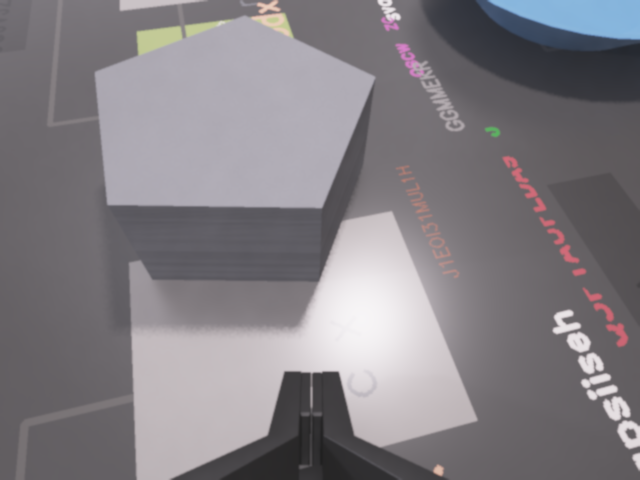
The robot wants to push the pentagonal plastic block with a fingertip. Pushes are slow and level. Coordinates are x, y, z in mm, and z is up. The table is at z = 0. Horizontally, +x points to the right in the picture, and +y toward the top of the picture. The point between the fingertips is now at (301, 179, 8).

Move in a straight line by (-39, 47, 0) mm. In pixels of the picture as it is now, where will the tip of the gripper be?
(188, 242)

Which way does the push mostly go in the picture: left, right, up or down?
up

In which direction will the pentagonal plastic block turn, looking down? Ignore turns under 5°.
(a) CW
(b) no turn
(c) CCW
a
